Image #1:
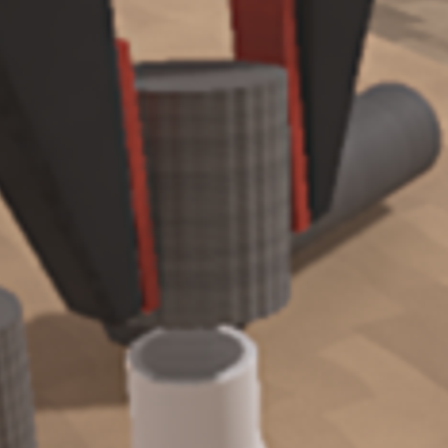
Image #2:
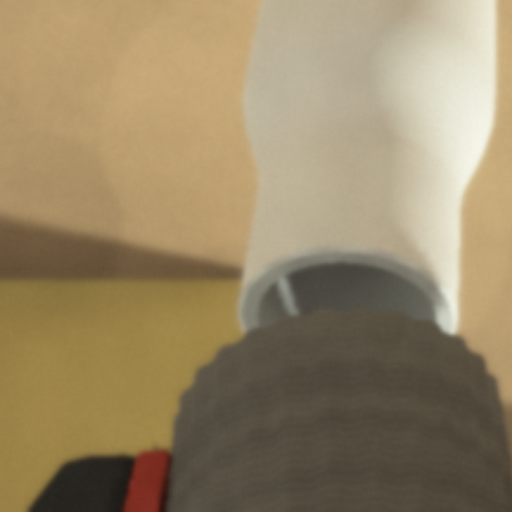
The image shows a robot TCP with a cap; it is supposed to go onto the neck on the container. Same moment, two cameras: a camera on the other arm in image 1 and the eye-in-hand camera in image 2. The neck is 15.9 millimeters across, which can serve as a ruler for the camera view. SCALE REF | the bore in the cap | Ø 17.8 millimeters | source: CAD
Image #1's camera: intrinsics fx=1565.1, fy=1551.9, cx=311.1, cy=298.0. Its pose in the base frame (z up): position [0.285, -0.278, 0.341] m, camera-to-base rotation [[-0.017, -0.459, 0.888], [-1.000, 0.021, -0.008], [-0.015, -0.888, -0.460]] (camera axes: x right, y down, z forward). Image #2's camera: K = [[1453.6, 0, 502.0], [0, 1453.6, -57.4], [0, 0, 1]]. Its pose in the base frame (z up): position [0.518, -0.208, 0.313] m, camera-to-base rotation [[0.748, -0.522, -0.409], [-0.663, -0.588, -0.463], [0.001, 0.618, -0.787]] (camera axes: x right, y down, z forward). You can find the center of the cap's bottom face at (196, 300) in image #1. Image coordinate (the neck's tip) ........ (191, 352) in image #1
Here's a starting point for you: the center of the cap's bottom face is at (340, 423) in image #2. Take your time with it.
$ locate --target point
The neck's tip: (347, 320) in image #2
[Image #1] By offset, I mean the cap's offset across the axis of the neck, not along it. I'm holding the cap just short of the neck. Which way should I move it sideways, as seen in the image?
Left.

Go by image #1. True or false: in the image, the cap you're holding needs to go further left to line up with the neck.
True

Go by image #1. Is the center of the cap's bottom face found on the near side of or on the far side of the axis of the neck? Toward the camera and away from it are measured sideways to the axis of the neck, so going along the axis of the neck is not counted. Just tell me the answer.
Near side

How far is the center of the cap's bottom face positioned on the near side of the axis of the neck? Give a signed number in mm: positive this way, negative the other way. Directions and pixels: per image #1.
0.9

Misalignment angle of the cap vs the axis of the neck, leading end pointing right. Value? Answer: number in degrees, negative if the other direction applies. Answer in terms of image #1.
-1.3

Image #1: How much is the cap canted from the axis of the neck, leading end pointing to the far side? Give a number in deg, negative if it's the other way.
-9.4

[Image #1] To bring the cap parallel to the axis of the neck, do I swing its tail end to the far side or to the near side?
Near side

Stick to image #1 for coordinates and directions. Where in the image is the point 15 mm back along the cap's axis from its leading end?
(192, 178)

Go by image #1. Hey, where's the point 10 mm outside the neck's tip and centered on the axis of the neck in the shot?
(187, 279)

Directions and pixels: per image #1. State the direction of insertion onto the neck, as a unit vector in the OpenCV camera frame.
[0.02, 0.89, 0.46]

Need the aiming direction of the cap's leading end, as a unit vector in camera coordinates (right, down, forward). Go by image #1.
[0.01, 0.95, 0.31]

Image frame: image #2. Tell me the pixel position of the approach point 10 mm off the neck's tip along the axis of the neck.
(335, 443)

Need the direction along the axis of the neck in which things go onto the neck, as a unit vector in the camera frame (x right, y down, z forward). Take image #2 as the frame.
[0.00, -0.62, 0.79]

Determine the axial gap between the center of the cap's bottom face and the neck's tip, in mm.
7.6

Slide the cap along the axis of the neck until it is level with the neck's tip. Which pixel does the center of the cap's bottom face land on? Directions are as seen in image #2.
(349, 332)

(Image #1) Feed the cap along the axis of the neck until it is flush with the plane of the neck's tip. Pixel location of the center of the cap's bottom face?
(199, 355)
